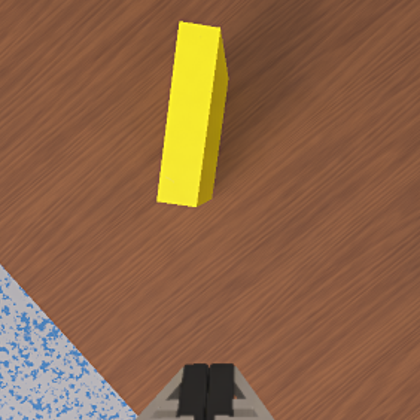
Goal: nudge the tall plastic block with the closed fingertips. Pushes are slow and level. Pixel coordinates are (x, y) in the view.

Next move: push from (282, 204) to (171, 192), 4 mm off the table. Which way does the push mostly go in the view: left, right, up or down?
left

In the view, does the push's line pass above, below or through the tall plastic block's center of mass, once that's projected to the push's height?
Below it

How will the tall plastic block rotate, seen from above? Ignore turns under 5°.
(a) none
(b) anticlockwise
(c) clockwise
c
